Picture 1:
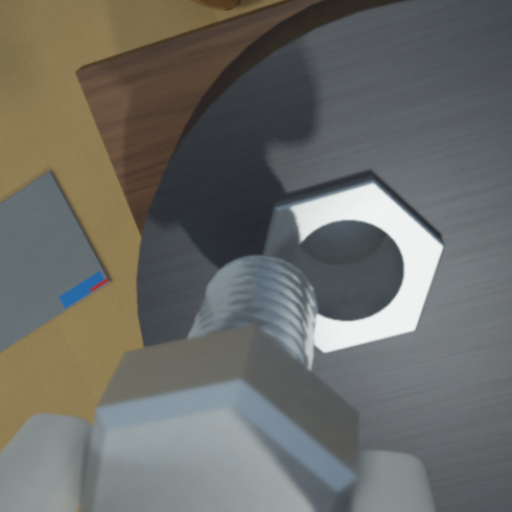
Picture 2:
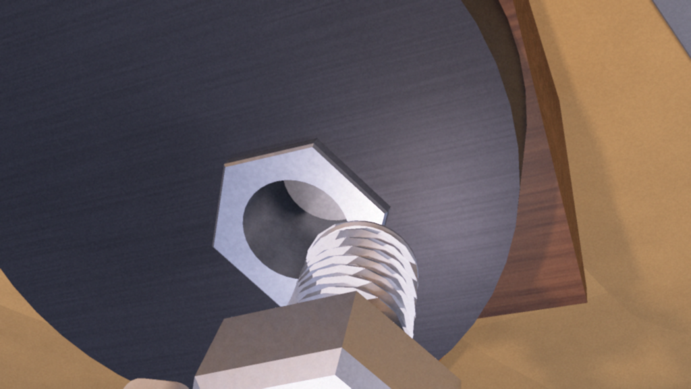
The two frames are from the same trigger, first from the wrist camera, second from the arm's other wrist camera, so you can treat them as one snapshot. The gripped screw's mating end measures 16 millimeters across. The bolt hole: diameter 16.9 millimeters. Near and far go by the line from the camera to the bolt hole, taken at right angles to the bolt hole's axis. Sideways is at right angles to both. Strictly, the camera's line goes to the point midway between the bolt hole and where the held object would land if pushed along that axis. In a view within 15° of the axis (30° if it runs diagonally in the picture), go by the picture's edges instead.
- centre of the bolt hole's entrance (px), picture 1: (347, 271)
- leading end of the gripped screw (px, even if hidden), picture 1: (261, 303)
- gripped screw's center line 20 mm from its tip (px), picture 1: (240, 386)
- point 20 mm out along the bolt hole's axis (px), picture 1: (357, 340)
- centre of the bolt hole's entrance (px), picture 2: (295, 231)
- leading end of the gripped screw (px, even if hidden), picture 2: (362, 269)
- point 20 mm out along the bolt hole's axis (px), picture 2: (252, 301)
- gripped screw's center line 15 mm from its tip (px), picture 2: (347, 329)
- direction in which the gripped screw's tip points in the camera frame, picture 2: [0.14, -0.41, 0.90]
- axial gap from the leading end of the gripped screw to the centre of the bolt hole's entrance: 10 mm
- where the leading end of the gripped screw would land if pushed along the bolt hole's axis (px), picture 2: (376, 236)
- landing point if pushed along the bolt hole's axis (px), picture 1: (263, 273)
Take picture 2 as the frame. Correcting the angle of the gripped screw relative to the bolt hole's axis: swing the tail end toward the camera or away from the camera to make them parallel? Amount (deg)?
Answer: away, 3 degrees
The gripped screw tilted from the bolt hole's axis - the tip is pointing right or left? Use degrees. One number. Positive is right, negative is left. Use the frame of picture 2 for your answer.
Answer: -4
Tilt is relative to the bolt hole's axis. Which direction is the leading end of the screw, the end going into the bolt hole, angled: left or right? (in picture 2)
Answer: left
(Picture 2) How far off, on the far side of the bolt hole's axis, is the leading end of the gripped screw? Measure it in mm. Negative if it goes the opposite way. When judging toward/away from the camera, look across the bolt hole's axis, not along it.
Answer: -6
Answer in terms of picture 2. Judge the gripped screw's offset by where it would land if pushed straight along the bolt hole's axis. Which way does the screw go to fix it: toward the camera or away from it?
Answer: Away from the camera, 6 mm.
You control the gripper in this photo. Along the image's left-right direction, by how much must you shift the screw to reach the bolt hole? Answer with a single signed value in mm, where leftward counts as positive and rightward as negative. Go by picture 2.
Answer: +11 mm
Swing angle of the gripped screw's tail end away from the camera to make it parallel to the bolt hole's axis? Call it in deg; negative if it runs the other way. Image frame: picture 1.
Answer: -1
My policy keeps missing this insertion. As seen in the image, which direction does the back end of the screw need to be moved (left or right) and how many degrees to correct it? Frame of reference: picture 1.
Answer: Right, 5 degrees
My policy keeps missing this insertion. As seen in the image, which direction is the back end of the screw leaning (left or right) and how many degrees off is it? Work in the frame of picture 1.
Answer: Left, 5 degrees
